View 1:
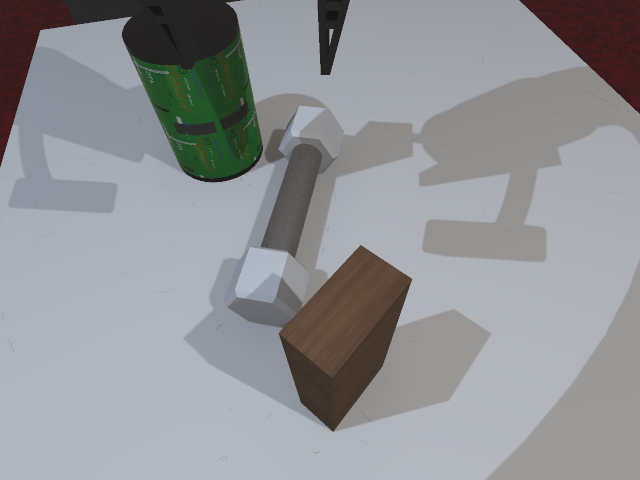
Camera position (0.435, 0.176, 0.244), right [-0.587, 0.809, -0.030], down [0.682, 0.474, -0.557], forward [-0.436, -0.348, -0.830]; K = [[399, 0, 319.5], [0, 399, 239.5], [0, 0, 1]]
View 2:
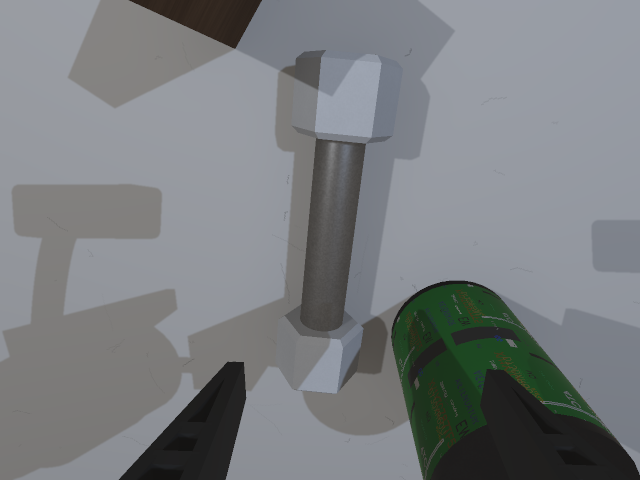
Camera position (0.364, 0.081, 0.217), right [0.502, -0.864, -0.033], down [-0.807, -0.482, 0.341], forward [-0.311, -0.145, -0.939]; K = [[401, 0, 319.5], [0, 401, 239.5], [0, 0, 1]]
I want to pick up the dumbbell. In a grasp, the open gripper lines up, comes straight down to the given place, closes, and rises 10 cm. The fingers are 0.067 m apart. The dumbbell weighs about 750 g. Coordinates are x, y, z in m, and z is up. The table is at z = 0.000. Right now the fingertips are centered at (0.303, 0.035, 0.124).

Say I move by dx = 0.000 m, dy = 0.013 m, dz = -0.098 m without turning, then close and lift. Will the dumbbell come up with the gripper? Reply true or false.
false

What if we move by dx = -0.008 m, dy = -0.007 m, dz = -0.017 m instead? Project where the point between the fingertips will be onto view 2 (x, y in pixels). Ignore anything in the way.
(366, 375)

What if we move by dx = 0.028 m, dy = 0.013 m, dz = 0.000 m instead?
(377, 286)

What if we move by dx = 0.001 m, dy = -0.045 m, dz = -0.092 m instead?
(427, 299)

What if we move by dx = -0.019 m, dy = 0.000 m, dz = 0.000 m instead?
(328, 428)
